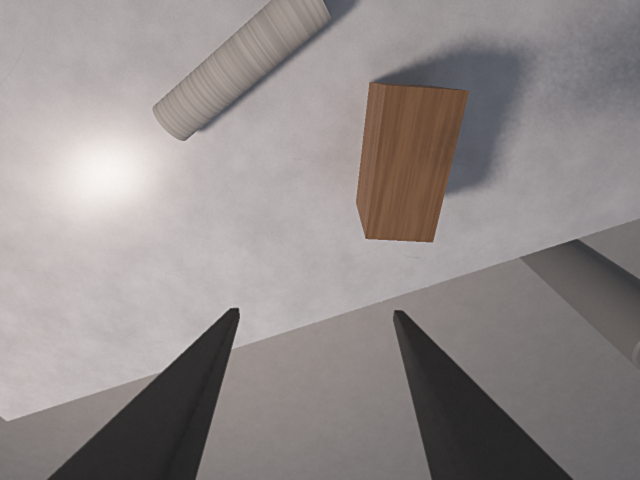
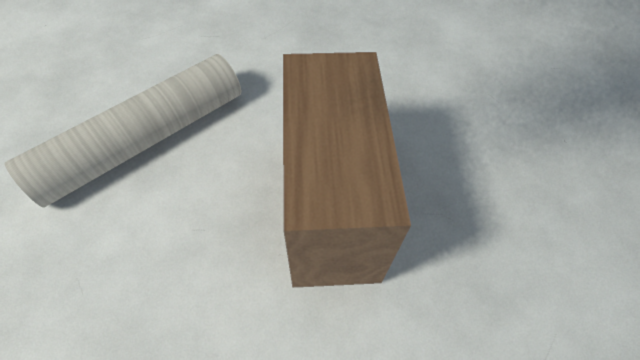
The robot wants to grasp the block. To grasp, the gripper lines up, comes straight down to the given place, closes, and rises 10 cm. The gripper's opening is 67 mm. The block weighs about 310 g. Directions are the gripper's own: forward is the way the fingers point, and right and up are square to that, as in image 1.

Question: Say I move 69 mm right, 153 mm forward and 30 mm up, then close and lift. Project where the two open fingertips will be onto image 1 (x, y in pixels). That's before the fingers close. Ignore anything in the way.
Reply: (363, 162) and (446, 163)

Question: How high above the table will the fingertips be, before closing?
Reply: 56 mm

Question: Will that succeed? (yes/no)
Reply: yes

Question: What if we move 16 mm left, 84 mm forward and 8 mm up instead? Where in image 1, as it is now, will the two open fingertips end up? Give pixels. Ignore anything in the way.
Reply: (242, 218) and (345, 219)

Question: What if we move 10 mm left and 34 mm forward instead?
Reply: (234, 270) and (362, 272)
